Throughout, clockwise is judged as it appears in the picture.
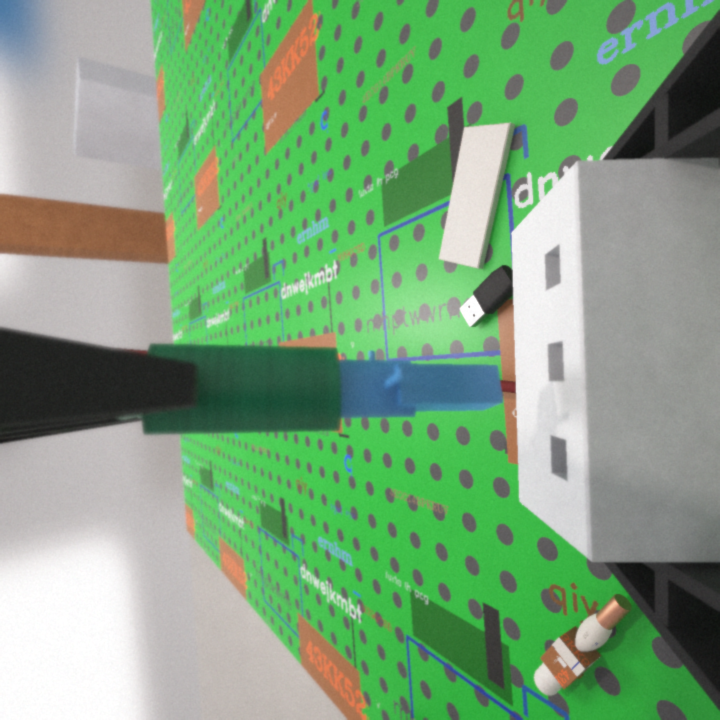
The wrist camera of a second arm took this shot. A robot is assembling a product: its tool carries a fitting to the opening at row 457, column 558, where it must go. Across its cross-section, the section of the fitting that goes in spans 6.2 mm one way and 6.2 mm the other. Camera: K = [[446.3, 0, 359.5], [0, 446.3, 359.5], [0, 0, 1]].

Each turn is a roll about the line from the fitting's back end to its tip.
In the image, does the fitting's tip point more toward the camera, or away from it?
away
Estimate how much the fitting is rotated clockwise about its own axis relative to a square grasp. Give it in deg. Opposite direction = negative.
-7.9
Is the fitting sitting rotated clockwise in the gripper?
no
